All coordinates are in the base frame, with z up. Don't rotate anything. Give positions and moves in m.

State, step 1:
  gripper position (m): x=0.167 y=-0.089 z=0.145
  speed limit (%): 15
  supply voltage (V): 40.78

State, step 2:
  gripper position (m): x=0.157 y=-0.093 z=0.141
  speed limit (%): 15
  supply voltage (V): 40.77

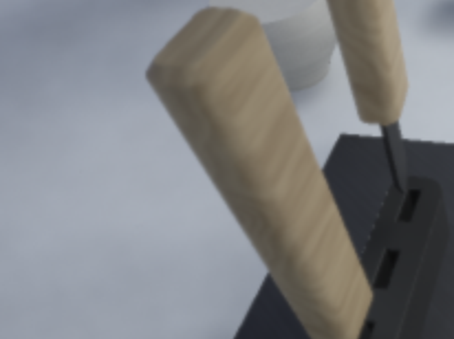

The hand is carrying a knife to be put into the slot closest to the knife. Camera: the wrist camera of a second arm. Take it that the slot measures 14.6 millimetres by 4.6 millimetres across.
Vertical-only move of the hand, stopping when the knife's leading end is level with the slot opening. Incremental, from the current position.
x=0.000 y=0.000 z=-0.013
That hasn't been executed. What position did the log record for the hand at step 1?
x=0.167 y=-0.089 z=0.145
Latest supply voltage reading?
40.77 V
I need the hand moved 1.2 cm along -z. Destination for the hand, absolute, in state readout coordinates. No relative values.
x=0.157 y=-0.093 z=0.129
